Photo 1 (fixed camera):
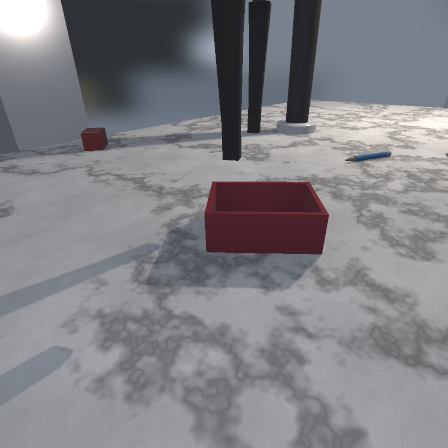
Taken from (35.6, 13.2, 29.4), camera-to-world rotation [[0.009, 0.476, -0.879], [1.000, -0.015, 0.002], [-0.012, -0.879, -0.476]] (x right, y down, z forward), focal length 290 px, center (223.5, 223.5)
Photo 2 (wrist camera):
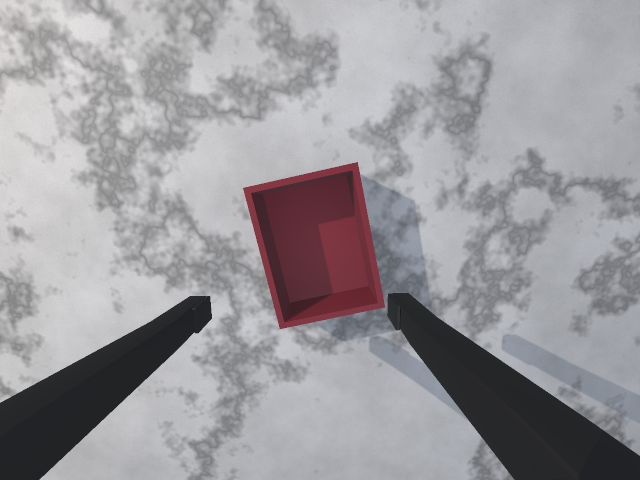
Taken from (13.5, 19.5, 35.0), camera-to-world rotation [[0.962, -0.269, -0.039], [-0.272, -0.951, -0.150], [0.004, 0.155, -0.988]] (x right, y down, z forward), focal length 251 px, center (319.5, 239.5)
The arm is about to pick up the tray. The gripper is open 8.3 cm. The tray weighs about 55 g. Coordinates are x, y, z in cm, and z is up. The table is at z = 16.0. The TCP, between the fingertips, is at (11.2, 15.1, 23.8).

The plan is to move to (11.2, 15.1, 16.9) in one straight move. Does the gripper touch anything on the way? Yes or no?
Yes

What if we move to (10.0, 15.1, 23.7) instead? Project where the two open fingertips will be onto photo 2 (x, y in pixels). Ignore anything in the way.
(185, 312) and (360, 310)

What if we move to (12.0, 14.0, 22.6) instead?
(242, 311) and (400, 308)
